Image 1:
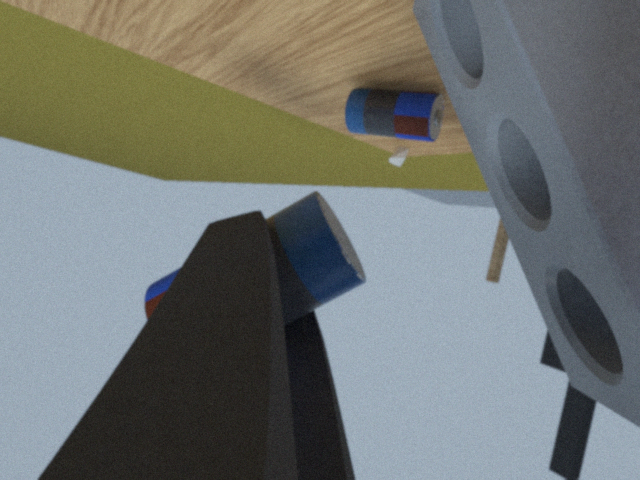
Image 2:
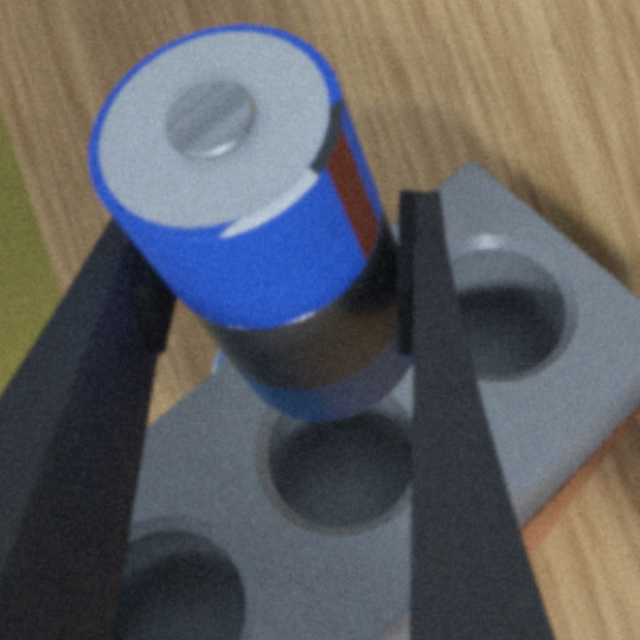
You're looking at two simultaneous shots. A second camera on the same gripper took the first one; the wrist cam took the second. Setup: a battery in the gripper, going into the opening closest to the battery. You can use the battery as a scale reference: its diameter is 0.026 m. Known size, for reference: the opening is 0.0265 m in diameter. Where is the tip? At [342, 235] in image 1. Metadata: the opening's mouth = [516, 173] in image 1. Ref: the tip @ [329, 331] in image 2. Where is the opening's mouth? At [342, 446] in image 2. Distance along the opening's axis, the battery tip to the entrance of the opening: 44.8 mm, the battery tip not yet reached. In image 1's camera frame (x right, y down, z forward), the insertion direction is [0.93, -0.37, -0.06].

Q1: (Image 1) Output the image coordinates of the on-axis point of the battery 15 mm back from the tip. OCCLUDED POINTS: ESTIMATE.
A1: [290, 264]
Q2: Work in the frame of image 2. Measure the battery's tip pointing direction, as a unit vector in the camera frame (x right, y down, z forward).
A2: [0.17, 0.54, 0.83]
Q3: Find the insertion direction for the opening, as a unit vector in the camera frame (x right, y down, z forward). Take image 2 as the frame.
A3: [0.01, 0.55, 0.84]
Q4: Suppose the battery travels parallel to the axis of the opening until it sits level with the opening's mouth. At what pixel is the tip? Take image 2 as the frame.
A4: [349, 438]
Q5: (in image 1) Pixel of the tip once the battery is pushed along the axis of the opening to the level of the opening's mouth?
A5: [513, 166]
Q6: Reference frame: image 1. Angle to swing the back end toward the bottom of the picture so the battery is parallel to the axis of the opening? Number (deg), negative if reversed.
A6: -7
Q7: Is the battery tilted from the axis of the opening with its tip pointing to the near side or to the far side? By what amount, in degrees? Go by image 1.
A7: Near side, 6°
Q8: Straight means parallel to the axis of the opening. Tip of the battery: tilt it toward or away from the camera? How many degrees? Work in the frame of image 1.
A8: Away, 6°
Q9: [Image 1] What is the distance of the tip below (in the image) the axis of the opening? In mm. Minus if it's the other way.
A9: -1.8
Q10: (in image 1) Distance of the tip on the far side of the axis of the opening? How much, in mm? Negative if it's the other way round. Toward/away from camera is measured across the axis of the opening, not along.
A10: 0.2
